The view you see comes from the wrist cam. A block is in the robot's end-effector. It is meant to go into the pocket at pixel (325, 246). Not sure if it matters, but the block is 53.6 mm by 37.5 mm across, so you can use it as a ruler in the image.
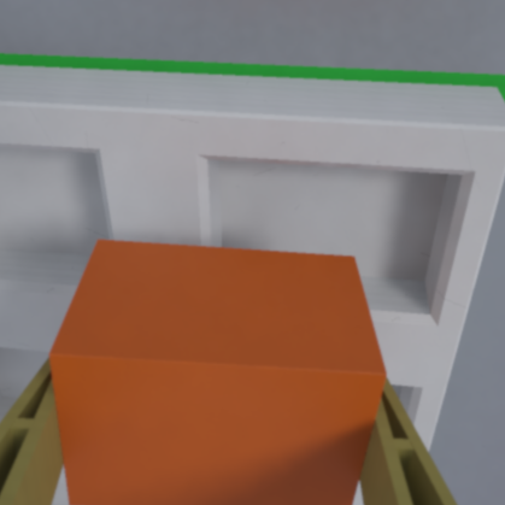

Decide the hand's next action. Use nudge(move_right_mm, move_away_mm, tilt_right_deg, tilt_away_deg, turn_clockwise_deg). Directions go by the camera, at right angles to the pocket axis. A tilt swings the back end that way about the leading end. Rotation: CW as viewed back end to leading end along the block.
nudge(20.4, -13.1, -7, 5, -4)
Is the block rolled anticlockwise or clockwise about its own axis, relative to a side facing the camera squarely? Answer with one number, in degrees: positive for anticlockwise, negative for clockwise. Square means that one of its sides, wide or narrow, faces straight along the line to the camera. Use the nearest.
0
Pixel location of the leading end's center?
x=222, y=319
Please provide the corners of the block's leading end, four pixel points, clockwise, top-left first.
x=97, y=238, x=354, y=255, x=328, y=387, x=107, y=374
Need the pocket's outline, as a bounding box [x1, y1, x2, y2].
[205, 163, 463, 319]
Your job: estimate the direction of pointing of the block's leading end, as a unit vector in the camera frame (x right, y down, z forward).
[0.00, -0.55, 0.84]
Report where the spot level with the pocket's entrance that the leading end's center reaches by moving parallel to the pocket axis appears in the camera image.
x=233, y=276
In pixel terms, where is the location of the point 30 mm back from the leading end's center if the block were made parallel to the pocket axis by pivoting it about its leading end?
x=195, y=423
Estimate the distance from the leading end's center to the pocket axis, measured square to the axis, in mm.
24.2 mm
